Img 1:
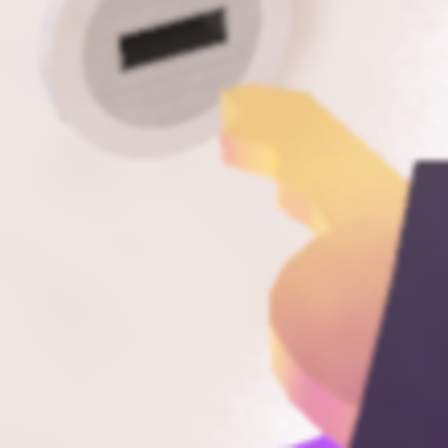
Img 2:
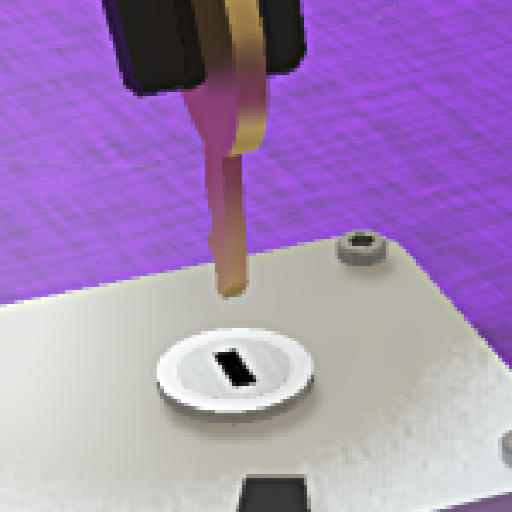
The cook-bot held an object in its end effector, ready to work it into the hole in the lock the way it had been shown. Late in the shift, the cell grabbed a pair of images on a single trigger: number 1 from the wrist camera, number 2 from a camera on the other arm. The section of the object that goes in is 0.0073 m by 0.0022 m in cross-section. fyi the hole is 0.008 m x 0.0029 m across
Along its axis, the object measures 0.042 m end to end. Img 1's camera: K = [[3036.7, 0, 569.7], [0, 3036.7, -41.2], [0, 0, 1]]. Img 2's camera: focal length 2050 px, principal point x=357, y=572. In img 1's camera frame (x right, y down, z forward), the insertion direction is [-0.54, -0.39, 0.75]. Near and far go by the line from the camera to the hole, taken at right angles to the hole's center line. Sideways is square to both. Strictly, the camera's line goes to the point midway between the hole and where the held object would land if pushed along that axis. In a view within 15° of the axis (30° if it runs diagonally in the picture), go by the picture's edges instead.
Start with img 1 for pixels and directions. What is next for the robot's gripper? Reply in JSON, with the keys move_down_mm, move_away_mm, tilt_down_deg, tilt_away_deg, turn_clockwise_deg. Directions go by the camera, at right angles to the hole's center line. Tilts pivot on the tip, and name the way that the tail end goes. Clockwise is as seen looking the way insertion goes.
{"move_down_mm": -0.2, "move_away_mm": 0.2, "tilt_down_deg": 0, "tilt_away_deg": 0, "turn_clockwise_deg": 0}
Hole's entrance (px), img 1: x=173, y=38
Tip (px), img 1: x=236, y=102
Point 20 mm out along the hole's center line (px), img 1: x=314, y=170
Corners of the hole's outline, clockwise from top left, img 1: x=117, y=35, x=225, y=5, x=227, y=42, x=120, y=73
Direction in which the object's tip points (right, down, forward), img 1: [-0.54, -0.39, 0.74]
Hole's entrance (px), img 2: x=234, y=368
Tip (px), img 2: x=229, y=292
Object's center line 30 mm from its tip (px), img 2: x=214, y=39
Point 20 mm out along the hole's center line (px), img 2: x=225, y=212
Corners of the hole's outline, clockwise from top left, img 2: x=211, y=354, x=235, y=349, x=258, y=383, x=234, y=388
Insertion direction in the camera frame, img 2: [0.01, 0.79, 0.61]
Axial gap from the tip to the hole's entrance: 9.9 mm
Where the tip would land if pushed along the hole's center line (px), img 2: x=234, y=367
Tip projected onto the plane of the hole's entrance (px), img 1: x=169, y=40
